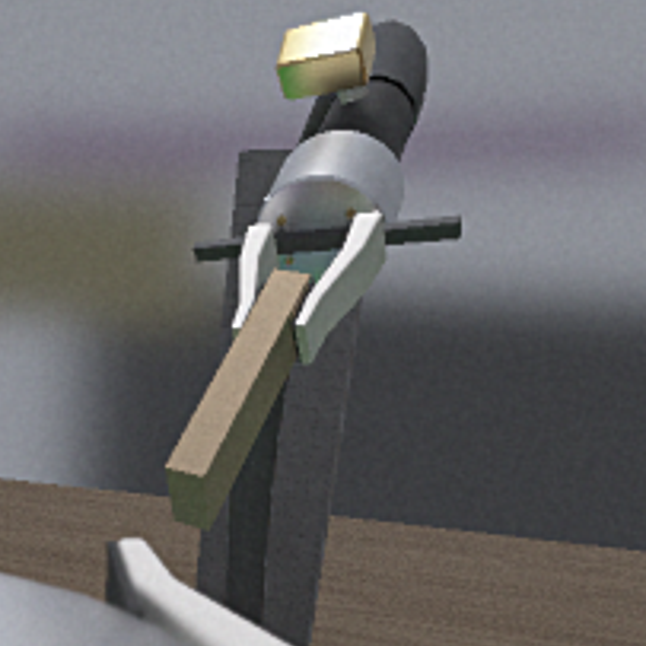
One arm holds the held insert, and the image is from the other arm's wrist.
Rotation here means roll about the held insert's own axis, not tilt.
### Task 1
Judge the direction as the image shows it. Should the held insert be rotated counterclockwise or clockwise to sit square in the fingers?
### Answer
counterclockwise
